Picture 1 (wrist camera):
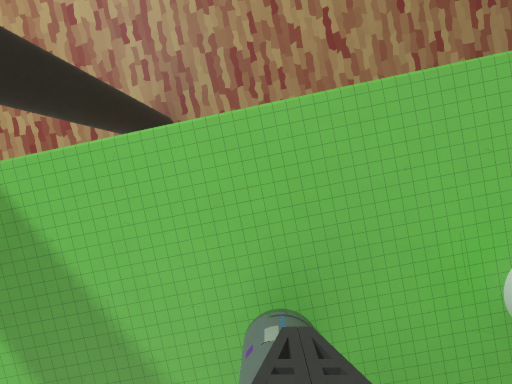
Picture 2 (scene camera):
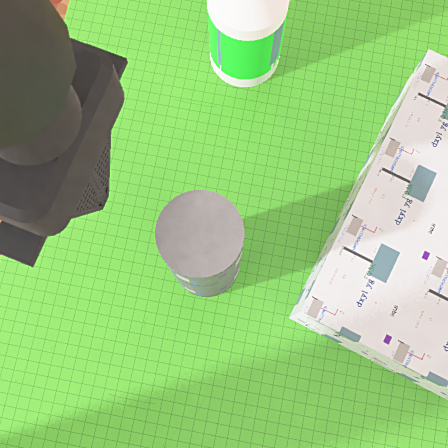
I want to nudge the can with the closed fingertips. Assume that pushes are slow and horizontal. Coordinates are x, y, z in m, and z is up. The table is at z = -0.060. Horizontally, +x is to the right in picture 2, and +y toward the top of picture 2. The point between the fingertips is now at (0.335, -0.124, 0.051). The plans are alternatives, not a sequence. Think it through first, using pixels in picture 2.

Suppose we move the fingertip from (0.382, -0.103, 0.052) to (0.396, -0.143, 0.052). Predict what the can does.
Center of mass: (203, 251)
Path: (175, 168) to (196, 229)
The push is 0.112 m up, and the edge of the base is 0.026 m past the center of mass.
Tipping takes table friction over about 0.2, and most tables have more.
Answer: It starts to tip over.

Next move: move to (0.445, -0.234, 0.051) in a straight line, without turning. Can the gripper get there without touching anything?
Path of the gripper's tip: (101, 200) to (277, 379)
Height above the table: 0.111 m to 0.111 m
After 0.042 m, a finger hits the can at (156, 225).
Answer: No.
